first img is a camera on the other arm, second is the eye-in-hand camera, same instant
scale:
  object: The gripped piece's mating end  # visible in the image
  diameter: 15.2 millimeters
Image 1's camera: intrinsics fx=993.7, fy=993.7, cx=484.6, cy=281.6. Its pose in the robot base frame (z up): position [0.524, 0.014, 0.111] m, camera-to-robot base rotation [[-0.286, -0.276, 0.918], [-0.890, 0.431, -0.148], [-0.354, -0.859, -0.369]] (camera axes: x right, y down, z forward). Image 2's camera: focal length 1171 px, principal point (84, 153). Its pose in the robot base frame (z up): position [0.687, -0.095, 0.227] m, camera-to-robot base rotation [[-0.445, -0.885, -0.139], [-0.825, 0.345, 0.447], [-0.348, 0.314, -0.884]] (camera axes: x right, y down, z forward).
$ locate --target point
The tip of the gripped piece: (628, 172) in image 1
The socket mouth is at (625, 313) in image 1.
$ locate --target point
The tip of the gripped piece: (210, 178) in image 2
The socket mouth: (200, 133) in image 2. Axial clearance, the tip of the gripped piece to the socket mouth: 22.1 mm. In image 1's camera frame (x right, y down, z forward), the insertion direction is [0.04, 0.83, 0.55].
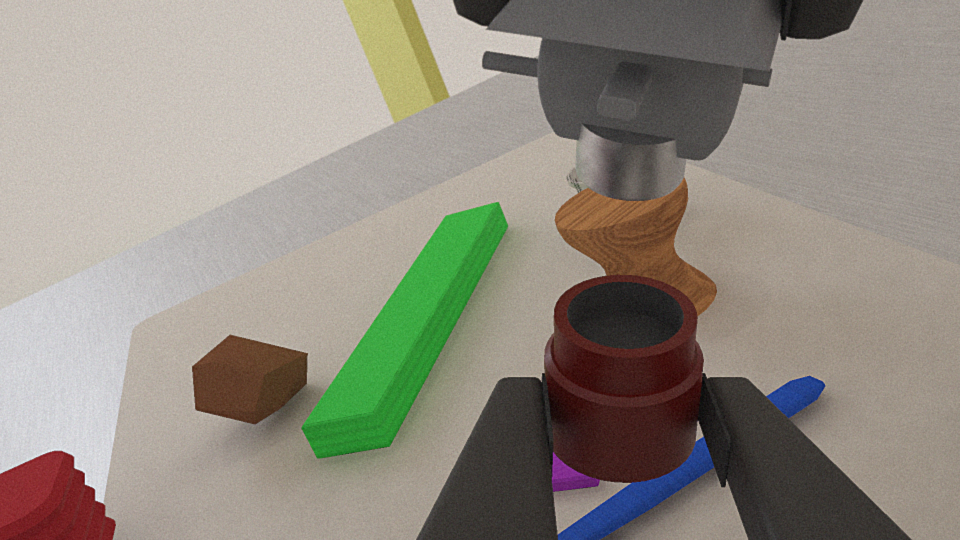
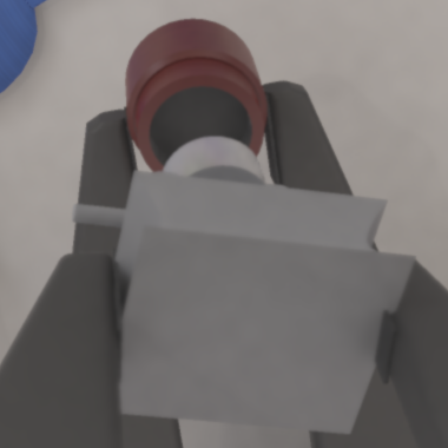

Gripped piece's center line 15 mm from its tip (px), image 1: (639, 74)
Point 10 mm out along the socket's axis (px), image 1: (627, 257)
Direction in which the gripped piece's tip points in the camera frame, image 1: [0.00, 0.79, 0.62]
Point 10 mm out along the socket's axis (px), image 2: (205, 160)
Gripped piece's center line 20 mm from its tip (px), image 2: (231, 255)
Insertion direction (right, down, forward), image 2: [0.01, -0.44, 0.90]
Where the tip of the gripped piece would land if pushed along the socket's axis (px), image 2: (198, 117)
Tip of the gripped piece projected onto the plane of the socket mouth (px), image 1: (623, 302)
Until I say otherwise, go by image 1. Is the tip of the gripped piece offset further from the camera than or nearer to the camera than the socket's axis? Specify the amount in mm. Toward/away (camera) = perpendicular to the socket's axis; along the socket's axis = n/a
3.0 mm further
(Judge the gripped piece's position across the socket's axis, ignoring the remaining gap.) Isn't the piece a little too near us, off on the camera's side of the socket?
No
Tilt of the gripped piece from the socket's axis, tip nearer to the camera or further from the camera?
Further
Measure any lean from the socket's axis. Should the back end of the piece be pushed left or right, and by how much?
Left, 3.2°
